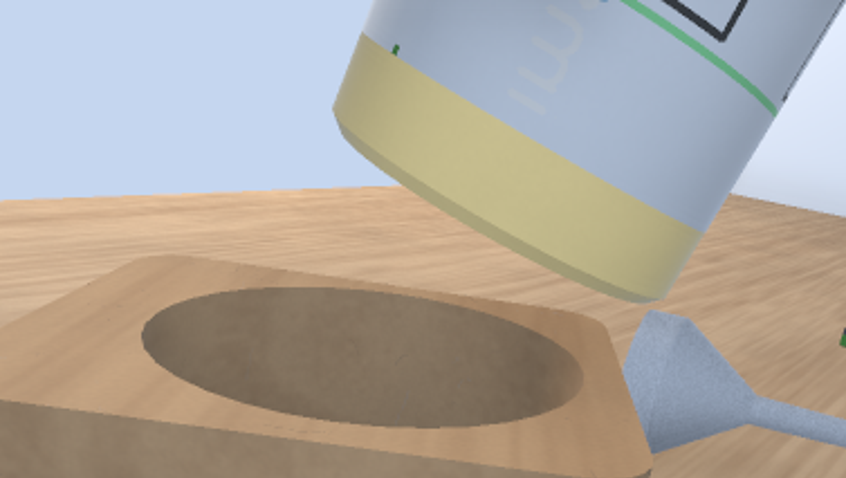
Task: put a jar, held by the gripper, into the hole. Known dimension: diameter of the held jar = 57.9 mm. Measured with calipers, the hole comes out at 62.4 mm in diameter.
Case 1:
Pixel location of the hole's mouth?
(373, 343)
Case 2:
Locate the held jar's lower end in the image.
(501, 214)
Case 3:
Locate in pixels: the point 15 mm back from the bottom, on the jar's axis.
(547, 120)
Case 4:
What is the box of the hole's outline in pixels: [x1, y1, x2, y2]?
[141, 286, 583, 428]
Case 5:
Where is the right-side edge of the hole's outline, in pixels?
(582, 369)
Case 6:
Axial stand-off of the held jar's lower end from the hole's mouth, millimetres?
18 mm
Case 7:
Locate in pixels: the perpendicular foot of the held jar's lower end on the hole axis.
(381, 217)
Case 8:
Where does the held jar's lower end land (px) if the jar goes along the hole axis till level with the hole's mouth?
(486, 324)
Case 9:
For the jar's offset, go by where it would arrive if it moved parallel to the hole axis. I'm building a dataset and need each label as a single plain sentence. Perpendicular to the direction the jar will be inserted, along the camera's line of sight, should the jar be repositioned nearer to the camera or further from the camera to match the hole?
It should be repositioned nearer to the camera.
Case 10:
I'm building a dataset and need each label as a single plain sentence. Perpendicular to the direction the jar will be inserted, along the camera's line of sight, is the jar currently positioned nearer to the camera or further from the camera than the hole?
It is positioned further from the camera.
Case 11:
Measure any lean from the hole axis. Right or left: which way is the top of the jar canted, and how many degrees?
Right, 19.6 degrees
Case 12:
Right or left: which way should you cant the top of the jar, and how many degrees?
Left, 19.6 degrees
